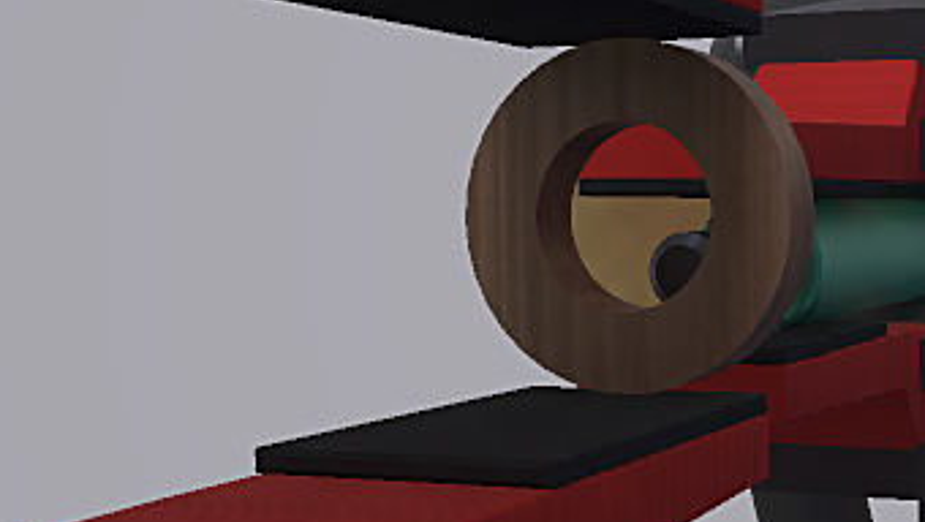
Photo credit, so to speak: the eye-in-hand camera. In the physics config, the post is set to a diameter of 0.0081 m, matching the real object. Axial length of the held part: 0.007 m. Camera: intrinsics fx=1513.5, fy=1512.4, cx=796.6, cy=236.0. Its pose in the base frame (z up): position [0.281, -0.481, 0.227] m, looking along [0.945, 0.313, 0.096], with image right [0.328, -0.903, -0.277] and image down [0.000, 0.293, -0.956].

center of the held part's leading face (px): x=653, y=215
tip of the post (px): x=680, y=272
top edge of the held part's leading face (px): x=643, y=45
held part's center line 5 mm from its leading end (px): x=630, y=216
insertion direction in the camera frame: [0.32, -0.02, 0.95]
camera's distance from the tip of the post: 15.2 cm
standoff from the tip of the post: 10.8 mm
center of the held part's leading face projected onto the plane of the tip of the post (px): x=698, y=215
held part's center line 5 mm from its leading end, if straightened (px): x=630, y=216
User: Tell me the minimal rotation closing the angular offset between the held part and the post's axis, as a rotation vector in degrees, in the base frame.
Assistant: [0, 0, 0]
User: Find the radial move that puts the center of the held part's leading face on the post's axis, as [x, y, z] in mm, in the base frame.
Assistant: [0.1, 3.5, -4.9]
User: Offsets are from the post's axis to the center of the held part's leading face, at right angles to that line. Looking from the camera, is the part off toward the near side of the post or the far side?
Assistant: Near side
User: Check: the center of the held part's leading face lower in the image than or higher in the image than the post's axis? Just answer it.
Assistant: higher
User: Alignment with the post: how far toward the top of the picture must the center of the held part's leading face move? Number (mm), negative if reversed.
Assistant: -5.6
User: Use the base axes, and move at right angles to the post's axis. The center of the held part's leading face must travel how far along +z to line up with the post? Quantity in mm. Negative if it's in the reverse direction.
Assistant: -4.9
